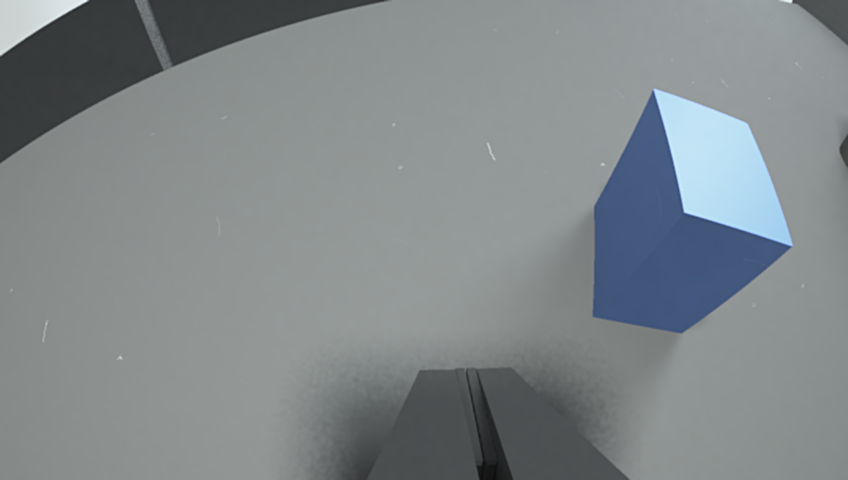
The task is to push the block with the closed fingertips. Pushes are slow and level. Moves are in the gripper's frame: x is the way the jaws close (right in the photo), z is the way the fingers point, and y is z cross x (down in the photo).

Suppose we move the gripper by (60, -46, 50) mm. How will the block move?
It slides, and turns clockwise by about 40° (seen from above).

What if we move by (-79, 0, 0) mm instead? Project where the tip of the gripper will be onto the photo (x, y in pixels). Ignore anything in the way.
(143, 374)
